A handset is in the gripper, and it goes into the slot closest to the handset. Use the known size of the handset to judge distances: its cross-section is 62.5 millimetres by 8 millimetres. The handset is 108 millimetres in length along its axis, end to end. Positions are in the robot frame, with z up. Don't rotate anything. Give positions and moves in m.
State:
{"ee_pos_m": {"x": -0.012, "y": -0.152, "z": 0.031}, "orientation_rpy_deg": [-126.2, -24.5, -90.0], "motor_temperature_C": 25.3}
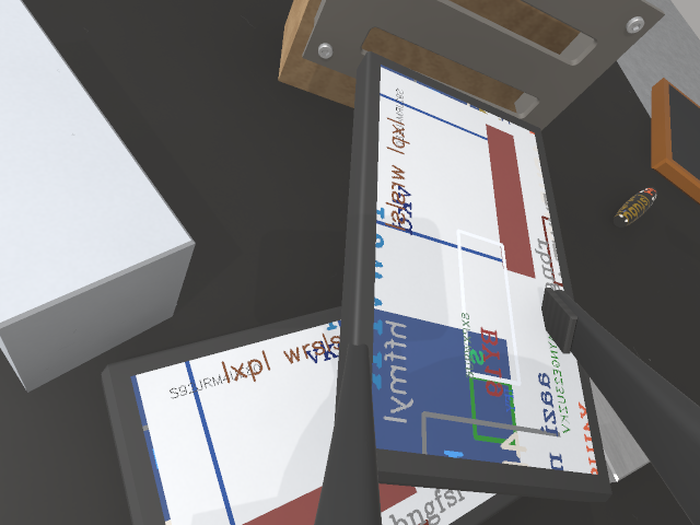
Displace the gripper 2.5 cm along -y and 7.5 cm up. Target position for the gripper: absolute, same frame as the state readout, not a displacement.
{"x": -0.012, "y": -0.177, "z": 0.106}
